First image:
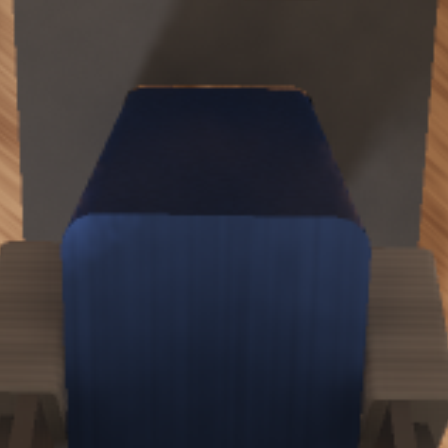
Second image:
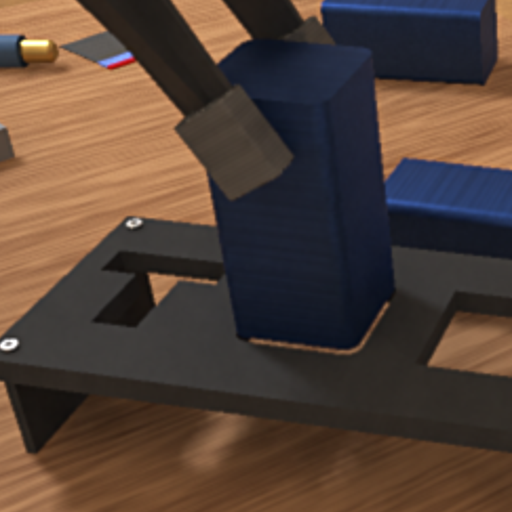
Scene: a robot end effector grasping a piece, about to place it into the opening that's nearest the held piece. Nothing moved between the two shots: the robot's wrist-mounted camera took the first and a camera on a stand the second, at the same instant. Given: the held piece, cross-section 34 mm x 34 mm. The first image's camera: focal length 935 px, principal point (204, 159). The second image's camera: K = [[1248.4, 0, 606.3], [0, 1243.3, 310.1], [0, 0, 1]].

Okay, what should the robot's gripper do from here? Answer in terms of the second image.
It's lined up and straight, so slide it straight in.
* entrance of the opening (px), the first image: (217, 177)
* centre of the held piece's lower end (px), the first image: (217, 178)
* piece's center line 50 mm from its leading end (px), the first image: (215, 288)
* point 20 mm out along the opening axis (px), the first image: (216, 212)
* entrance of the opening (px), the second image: (318, 311)
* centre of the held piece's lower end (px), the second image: (318, 308)
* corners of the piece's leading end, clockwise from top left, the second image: (284, 268), (399, 282), (355, 352), (231, 336)
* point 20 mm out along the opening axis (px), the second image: (309, 247)
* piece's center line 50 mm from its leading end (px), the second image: (294, 141)
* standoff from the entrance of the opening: 1 mm
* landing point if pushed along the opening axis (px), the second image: (318, 311)
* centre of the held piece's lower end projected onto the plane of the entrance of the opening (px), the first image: (217, 177)
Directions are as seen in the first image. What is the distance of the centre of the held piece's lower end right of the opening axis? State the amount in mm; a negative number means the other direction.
0
